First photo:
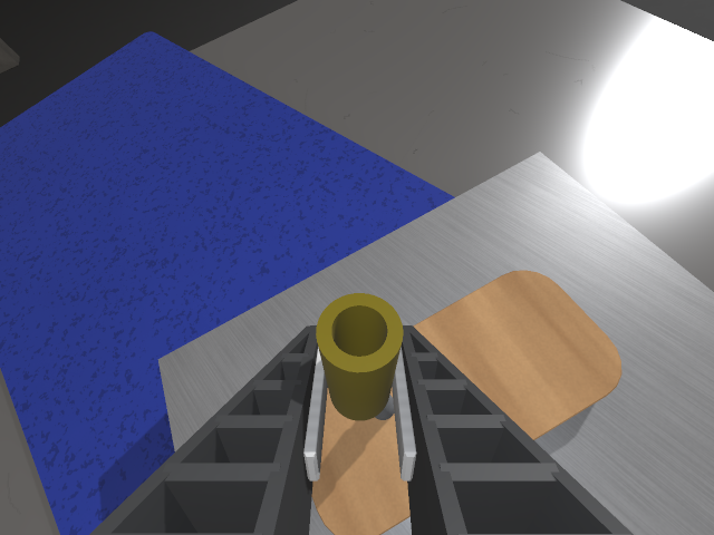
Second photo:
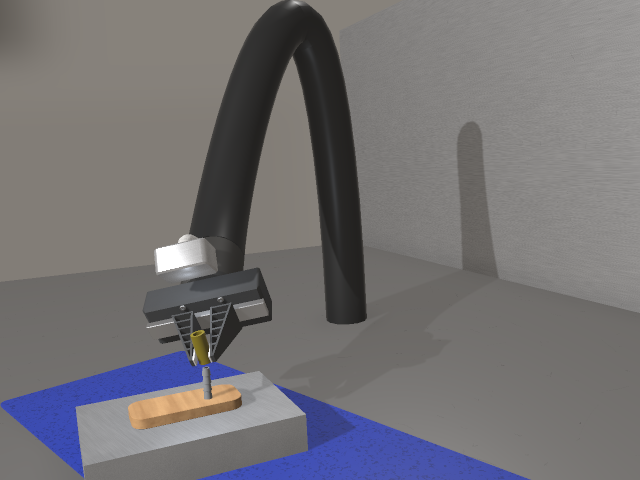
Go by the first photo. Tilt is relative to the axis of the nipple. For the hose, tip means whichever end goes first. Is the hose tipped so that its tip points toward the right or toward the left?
Its tip points toward the left.

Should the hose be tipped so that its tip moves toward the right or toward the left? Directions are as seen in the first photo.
Its tip should move toward the right.

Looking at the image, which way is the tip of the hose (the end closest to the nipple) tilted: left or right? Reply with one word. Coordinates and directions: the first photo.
left

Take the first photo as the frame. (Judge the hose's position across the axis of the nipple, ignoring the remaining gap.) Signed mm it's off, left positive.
0.8 mm

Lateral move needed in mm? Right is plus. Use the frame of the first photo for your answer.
0.8 mm

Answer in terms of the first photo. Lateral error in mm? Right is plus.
-0.8 mm

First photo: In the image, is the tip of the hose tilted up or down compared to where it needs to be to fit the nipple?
down
